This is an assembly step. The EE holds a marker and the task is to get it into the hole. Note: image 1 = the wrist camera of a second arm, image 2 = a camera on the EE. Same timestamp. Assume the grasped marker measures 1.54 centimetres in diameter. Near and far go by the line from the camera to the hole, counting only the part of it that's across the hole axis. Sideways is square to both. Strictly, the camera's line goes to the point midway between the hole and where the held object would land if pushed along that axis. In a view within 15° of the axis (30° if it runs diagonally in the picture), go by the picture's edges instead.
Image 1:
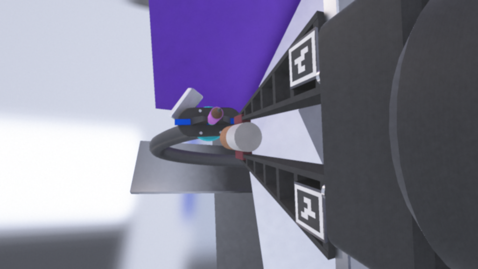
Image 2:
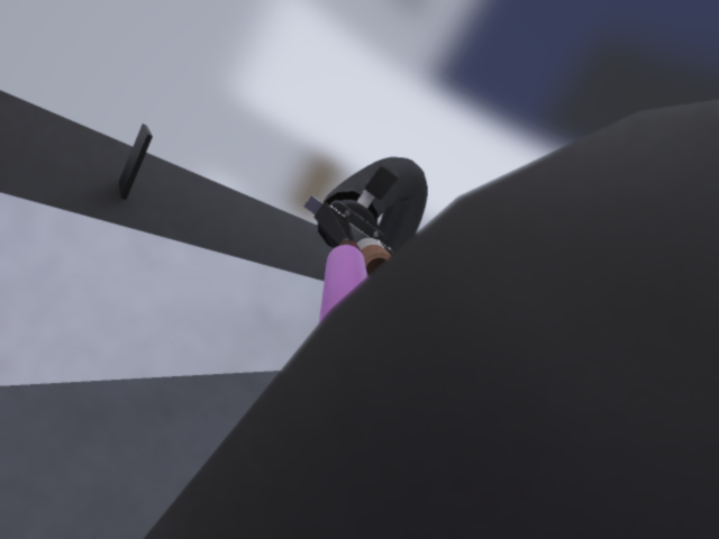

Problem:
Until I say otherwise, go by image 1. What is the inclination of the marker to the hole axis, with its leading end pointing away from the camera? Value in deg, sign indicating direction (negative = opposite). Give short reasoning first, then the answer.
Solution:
Leading end at [220, 108]
50 mm back along its center line: [215, 115]
If it were straight, that would be at [210, 114]
The difference has a component of 4.4 px further from the camera
At about 0.78 px/mm, that's 4.4 / 0.78 = 5.6 mm
Its rear end leans asin(5.6 / 50) = 6° that way, so its leading end points nearer to the camera
=> -6

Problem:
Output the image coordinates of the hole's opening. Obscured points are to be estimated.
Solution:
[231, 137]

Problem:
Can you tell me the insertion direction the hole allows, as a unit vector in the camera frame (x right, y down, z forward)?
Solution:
[0.32, -0.03, -0.95]

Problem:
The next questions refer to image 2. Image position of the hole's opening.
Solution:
[379, 271]

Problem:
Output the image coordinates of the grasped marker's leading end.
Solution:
[345, 239]

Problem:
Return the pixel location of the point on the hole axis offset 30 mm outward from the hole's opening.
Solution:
[389, 288]

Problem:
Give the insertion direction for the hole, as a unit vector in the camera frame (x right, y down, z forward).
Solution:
[-0.10, -0.27, 0.96]

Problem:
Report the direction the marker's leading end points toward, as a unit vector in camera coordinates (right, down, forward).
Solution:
[-0.04, -0.36, 0.93]

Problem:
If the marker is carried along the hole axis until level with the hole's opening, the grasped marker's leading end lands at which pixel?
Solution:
[343, 233]

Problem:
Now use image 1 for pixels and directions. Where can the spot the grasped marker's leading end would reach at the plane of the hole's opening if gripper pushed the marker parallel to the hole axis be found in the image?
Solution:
[224, 106]

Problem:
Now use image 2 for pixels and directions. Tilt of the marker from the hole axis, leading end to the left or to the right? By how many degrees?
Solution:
6° right

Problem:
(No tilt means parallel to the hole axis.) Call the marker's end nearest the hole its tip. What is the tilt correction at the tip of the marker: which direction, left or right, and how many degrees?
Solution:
Left, 6°
